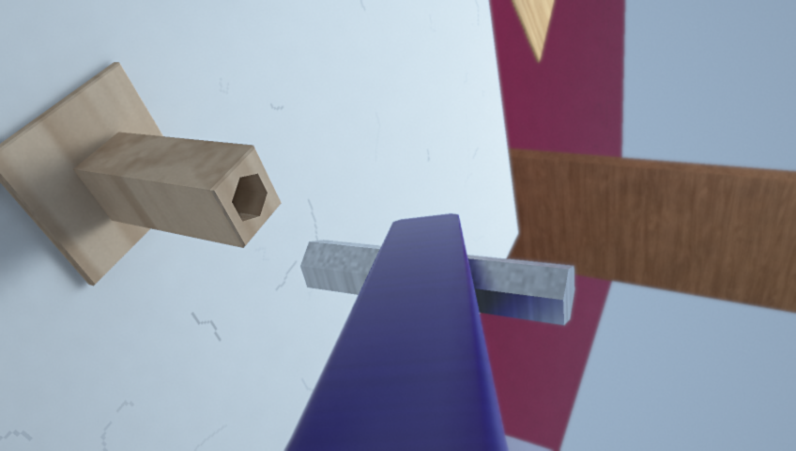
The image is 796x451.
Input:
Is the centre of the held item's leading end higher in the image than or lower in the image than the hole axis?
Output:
Lower

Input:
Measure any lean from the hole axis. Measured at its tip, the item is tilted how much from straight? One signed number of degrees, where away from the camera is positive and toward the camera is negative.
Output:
-2°

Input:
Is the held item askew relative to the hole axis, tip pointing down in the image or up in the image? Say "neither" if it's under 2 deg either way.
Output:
Down

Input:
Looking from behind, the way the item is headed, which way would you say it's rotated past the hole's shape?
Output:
Clockwise.

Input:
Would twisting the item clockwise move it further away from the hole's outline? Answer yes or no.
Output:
Yes

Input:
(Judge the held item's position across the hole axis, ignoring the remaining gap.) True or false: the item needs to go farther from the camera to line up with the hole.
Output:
False

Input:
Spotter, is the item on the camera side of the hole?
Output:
No
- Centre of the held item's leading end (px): (315, 263)
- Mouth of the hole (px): (250, 197)
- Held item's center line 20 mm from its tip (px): (423, 276)
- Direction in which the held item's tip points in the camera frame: [-0.89, -0.08, 0.44]
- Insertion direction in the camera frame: [-0.87, -0.14, 0.48]

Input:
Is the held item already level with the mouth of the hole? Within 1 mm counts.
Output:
No
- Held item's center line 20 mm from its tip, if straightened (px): (420, 285)
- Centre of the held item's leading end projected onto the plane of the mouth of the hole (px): (247, 248)
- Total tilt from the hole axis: 4 deg
